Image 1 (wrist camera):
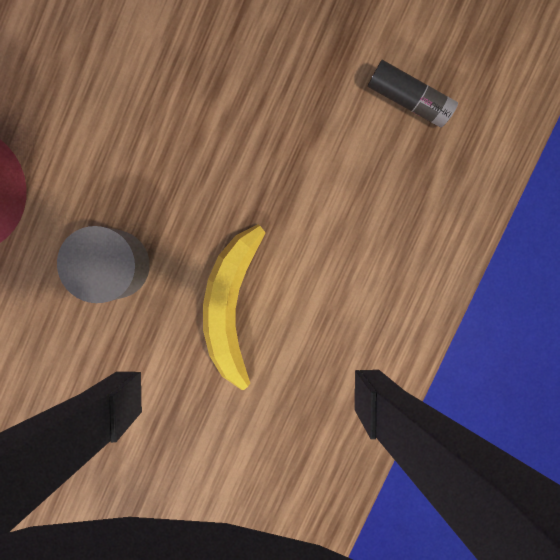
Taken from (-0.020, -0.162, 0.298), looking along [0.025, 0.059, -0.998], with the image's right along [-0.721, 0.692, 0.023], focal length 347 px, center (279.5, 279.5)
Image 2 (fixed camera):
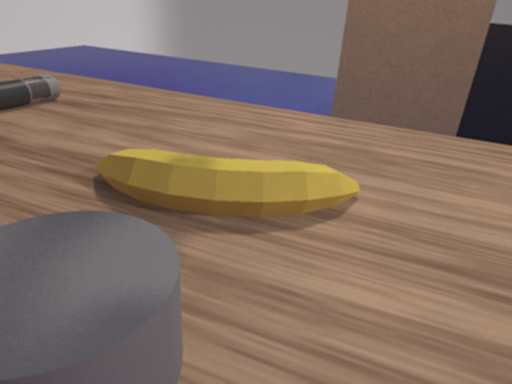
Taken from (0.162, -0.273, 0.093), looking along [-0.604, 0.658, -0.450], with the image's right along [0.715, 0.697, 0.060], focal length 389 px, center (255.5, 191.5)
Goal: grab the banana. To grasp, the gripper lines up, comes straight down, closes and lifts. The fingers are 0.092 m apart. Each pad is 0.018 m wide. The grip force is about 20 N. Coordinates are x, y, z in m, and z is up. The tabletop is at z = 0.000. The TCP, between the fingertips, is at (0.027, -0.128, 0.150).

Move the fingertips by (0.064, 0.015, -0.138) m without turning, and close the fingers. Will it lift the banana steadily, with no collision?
No.

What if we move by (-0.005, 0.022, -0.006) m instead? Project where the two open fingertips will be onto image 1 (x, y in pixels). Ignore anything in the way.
(189, 413) and (391, 411)

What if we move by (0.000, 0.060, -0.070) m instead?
(249, 415) and (391, 413)
